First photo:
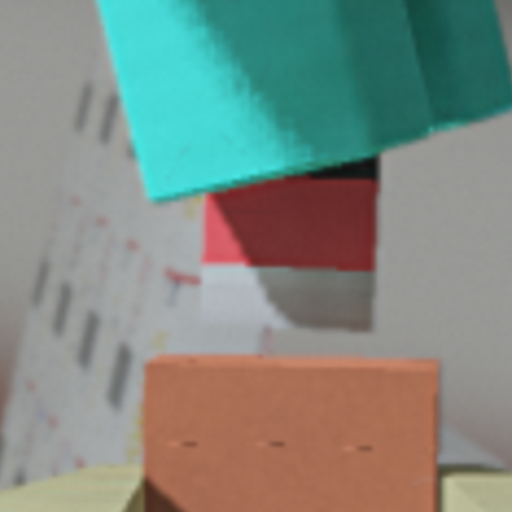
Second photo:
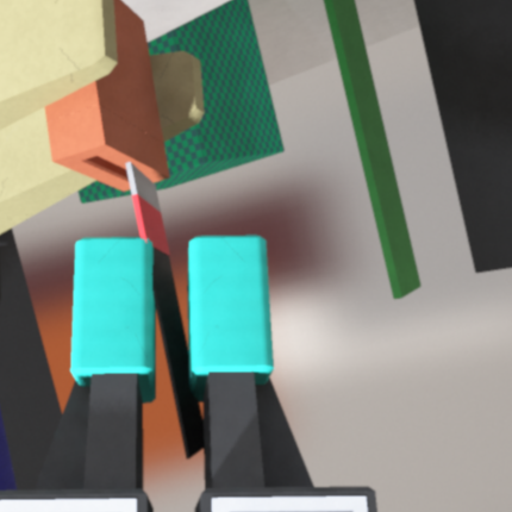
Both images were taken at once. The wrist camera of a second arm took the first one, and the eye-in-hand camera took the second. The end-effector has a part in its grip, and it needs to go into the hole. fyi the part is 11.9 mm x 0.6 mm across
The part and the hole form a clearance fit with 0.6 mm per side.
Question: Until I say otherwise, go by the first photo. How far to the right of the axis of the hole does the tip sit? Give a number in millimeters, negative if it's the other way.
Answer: -0.6

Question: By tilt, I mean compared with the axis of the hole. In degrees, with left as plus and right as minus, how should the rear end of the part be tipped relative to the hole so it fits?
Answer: +2°

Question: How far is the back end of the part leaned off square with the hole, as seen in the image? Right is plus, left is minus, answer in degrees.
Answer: 2°

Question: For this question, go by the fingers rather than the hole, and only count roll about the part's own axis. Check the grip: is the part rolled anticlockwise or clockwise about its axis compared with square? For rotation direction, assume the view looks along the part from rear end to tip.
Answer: anticlockwise

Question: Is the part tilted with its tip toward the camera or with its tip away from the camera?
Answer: It's tilted 2° with its tip toward the camera.

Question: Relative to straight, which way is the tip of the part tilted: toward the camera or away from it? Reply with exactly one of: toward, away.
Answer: toward

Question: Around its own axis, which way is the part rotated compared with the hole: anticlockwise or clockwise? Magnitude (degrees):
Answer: clockwise, 11°

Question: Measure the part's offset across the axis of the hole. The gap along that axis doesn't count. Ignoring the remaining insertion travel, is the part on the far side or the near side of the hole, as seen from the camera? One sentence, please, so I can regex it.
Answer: It is on the far side.

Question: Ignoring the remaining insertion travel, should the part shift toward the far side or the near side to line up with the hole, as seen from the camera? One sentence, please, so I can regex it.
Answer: It should shift toward the near side.
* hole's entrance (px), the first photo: (294, 361)
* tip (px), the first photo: (285, 327)
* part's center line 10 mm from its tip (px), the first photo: (292, 177)
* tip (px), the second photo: (141, 174)
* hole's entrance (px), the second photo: (115, 170)
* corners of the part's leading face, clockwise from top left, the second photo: (125, 163), (130, 161), (155, 184), (150, 185)
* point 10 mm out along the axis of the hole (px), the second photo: (126, 244)
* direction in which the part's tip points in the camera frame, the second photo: [-0.20, -0.97, 0.14]
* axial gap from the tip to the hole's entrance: 1.9 mm
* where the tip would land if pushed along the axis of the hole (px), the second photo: (139, 160)
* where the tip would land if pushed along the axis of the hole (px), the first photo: (285, 355)

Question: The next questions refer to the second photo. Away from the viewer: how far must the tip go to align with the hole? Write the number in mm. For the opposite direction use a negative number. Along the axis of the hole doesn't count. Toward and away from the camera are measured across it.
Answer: 2.5

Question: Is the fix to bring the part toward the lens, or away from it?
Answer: Away from the lens, 2.5 mm.

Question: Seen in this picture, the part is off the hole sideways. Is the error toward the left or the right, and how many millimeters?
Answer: Toward the right, 3.2 mm

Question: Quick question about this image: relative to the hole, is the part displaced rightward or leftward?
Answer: It's displaced rightward.
